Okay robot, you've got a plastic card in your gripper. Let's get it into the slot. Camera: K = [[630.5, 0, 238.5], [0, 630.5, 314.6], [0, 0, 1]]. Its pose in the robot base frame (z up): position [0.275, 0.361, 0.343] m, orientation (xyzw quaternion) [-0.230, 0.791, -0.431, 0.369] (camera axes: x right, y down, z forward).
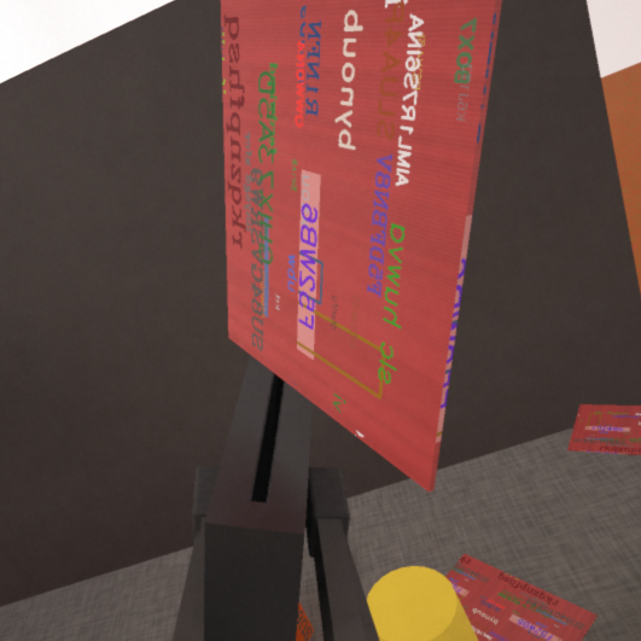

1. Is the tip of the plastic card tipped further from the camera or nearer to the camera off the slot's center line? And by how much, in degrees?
1.1 degrees further
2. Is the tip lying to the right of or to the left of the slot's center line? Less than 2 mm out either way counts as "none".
right
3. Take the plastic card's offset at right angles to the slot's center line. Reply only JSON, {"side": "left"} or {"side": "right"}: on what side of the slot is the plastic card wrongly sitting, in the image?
{"side": "right"}
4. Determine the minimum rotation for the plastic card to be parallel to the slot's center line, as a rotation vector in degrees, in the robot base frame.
[2, -1, 0]
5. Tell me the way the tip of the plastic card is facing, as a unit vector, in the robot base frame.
[0.27, 0.26, -0.93]
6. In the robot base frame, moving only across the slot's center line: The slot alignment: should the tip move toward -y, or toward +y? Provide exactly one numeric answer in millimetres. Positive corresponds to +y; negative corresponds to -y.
-7.9
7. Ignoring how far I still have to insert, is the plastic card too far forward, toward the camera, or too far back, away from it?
It's too far forward.
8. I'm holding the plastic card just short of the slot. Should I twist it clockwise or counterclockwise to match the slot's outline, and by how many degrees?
Clockwise, 37.8 degrees.
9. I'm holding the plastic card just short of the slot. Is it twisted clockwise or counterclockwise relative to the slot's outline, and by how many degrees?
Counterclockwise, 37.8 degrees.
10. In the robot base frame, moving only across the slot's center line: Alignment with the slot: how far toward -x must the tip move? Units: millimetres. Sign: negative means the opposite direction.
-14.9
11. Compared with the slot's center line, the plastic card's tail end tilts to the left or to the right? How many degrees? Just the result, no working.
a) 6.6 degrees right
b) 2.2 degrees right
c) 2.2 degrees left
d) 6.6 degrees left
c
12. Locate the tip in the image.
(310, 399)
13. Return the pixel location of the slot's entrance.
(274, 408)
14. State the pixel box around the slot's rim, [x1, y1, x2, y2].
[251, 346, 289, 501]
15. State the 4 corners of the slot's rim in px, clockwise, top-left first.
(278, 346), (289, 347), (266, 501), (251, 499)
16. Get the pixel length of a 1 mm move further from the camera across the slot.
2.7
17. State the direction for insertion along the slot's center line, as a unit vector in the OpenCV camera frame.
[-0.02, 0.92, 0.39]
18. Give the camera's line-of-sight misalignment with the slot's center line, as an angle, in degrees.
58.6
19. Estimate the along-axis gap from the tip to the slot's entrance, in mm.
11.8
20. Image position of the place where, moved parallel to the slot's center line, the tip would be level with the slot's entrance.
(305, 458)
